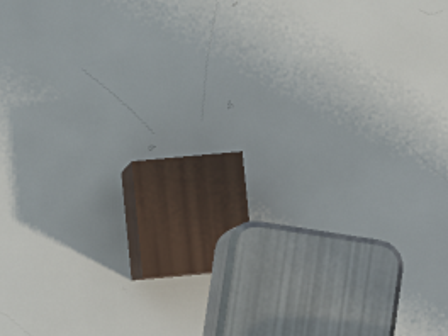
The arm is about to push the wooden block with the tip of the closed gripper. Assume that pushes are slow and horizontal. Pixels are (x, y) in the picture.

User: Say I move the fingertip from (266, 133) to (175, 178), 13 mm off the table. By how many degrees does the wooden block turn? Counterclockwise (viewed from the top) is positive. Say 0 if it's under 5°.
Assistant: 32
